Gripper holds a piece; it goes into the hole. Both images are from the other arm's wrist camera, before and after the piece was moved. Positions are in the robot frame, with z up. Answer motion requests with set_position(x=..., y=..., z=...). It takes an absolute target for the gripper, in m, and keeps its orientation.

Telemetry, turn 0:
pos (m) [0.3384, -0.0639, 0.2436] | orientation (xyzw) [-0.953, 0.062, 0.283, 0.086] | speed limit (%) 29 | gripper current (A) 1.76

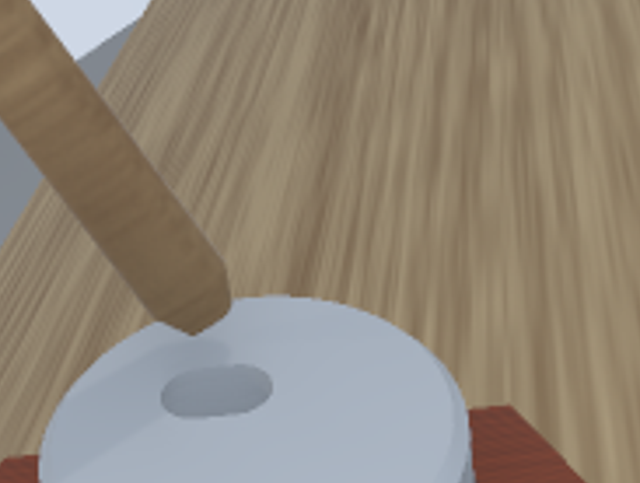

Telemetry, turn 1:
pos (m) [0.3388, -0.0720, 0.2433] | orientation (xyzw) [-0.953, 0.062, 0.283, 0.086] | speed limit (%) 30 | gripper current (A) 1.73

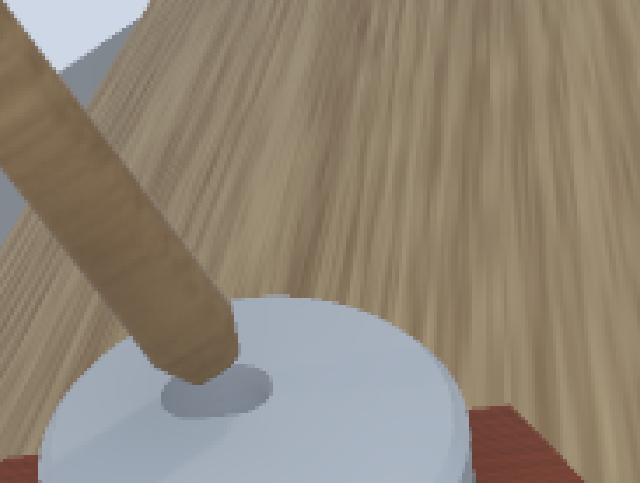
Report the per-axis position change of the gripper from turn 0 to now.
[0.0004, -0.0081, -0.0003]
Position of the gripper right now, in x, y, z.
[0.3388, -0.0720, 0.2433]
